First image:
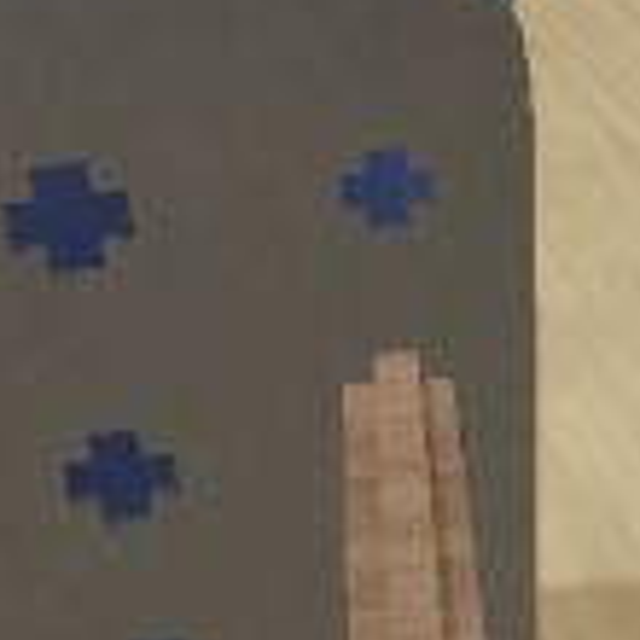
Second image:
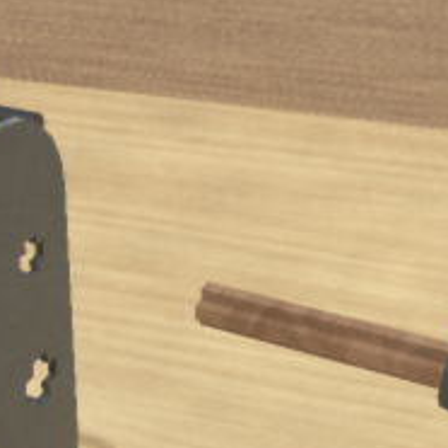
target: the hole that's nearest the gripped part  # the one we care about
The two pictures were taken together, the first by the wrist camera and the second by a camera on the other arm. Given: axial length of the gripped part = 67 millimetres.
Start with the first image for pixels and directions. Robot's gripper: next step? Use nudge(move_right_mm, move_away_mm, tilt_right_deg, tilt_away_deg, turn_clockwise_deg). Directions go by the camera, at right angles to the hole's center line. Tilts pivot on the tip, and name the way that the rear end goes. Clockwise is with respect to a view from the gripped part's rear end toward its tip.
nudge(0.2, 0.2, 0, 0, 0)
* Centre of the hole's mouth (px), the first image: (386, 192)
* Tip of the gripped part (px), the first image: (399, 398)
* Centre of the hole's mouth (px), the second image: (32, 258)
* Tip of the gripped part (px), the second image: (203, 303)
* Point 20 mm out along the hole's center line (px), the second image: (114, 280)
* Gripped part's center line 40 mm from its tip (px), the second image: (406, 356)
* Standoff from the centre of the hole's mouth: 40.0 mm
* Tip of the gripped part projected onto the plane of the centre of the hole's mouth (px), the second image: (31, 257)
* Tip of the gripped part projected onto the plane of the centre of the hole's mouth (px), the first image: (384, 190)
